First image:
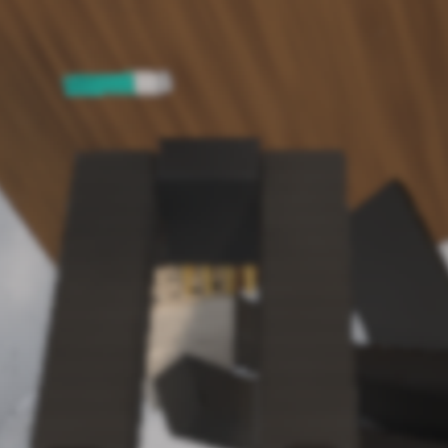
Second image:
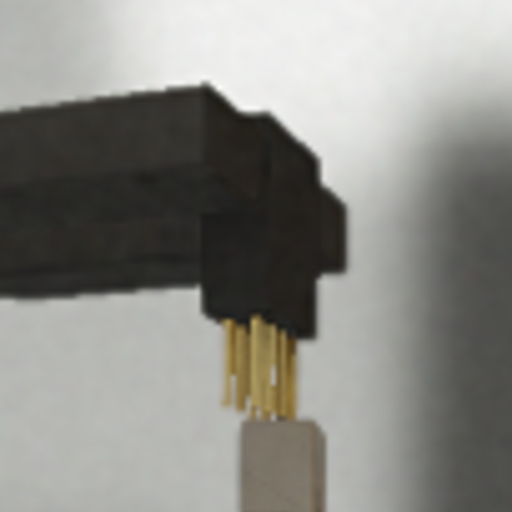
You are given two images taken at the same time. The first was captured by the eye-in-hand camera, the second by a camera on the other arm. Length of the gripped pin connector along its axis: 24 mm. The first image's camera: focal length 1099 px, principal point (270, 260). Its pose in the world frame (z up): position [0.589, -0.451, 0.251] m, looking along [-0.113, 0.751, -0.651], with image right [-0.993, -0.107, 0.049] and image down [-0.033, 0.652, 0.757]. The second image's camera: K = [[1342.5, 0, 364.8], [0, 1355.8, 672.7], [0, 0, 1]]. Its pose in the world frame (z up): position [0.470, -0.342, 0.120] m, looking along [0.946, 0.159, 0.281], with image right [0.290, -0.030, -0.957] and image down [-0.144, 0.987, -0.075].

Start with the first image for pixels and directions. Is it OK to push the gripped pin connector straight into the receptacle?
No. Swing the gripped pin connector's rear end 4 degrees right, pivoting on its leading end. Turn it 18 degrees counterclockwise, as seen from its rear end. Shift the gripped pin connector 4.6 mm left and 0.5 mm farther from the camera. Then slide it straight in.
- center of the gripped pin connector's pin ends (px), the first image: (219, 284)
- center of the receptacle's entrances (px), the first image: (183, 283)
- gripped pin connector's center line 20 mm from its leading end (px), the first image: (210, 177)
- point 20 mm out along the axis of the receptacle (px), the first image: (179, 173)
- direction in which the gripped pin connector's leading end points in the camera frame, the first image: [0.02, 0.61, 0.79]
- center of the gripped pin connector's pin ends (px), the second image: (260, 414)
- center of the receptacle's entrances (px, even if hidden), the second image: (284, 424)
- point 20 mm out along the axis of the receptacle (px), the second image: (287, 192)
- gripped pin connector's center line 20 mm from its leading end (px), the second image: (264, 178)
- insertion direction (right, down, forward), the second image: [-0.02, 1.00, 0.09]
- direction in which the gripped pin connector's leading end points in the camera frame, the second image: [-0.02, 1.00, 0.02]
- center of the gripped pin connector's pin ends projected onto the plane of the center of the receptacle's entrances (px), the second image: (260, 419)
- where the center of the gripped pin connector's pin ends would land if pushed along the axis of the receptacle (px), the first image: (219, 286)
